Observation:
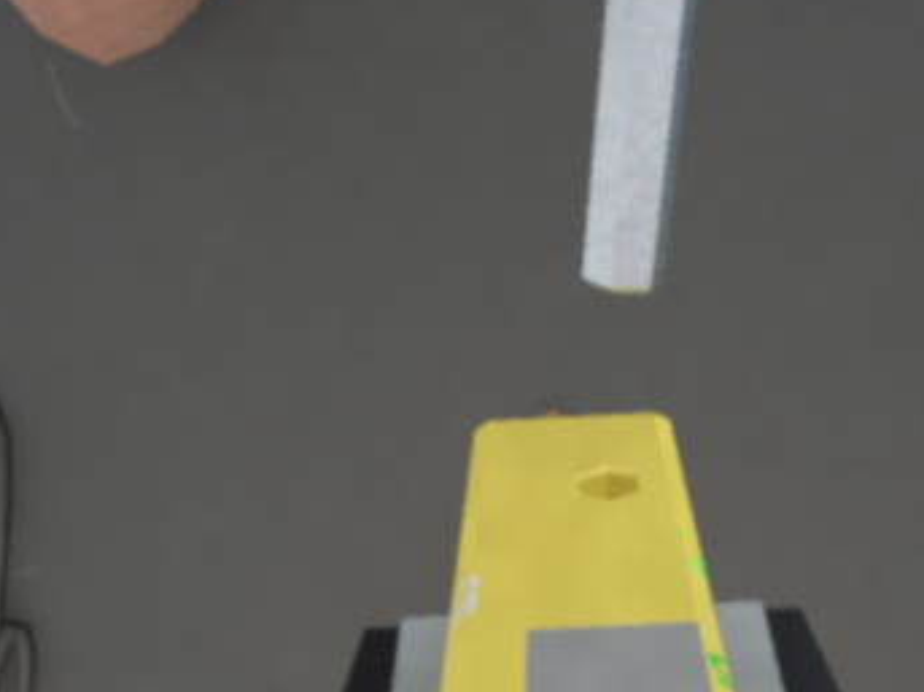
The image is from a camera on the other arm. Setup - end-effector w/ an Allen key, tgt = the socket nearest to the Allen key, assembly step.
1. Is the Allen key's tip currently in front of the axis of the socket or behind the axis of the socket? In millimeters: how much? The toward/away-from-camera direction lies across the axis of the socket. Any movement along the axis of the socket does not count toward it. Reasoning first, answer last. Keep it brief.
Tip at (622, 283), socket at (608, 482)
Gap along the axis ≈ 30.5 mm
Pushed straight in, it lands at (628, 548)
Its miss has a component of 66.5 px toward the viewer
Scale that way ≈ 3.76 px/mm
Offset = 66.5 / 3.76 = 17.7 mm
So: in front, 17.7 mm
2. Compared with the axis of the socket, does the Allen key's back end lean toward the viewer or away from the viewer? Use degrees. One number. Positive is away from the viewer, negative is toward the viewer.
2
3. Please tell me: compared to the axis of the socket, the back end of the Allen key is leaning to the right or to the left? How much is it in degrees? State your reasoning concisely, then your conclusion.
Tip at (622, 283)
20 mm back along its center line: (644, 68)
If it were straight, that would be at (617, 69)
The difference has a component of 27.7 px to the right
At about 10.83 px/mm, that's 27.7 / 10.83 = 2.6 mm
Its back end leans asin(2.6 / 20) = 7° that way, so its tip points to the left
So: right, 7°
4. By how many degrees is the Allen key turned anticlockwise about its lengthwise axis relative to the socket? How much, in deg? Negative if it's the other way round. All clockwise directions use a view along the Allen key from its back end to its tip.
-22
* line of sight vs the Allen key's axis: 76°
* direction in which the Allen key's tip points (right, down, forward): [-0.07, 0.87, 0.48]
